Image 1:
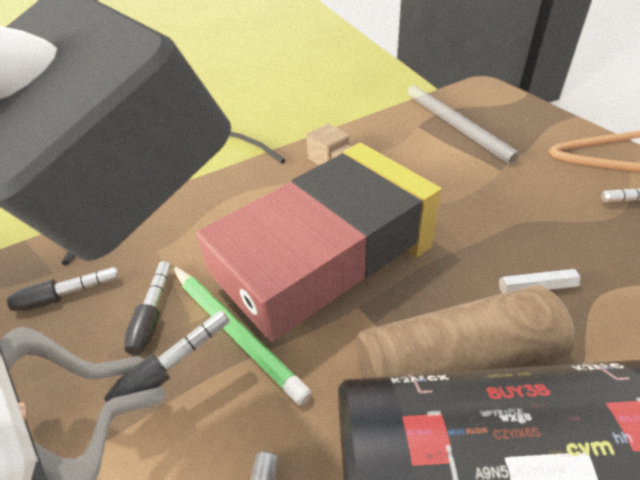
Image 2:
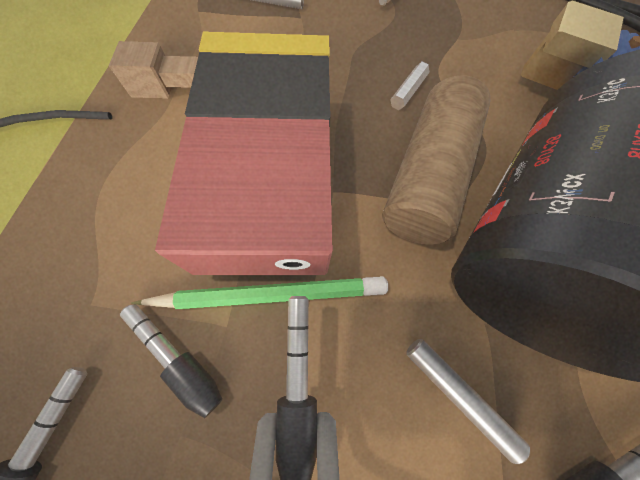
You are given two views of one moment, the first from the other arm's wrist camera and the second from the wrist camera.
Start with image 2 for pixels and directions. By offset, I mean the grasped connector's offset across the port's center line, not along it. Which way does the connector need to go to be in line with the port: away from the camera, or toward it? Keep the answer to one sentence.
It needs to go away from the camera.
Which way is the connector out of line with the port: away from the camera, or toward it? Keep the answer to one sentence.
It is out of line toward the camera.
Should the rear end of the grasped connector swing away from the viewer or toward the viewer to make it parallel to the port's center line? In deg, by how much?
9° toward
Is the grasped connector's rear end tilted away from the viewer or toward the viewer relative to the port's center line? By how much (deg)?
9° away
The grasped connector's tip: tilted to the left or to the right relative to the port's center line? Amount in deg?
1° left
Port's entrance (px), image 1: (248, 301)
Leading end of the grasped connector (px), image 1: (226, 315)
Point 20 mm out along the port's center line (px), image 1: (206, 328)
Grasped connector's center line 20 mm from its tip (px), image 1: (183, 348)
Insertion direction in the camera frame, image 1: [0.78, -0.46, 0.43]
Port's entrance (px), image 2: (292, 264)
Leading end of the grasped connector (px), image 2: (298, 296)
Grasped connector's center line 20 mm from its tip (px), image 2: (297, 363)
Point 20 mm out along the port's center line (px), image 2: (290, 325)
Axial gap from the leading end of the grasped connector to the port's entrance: 11.3 mm
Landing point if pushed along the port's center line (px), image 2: (299, 261)
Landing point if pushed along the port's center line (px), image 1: (250, 300)
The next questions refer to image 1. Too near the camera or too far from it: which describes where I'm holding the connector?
Too near the camera.
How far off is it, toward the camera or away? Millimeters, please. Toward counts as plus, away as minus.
+4.0 mm
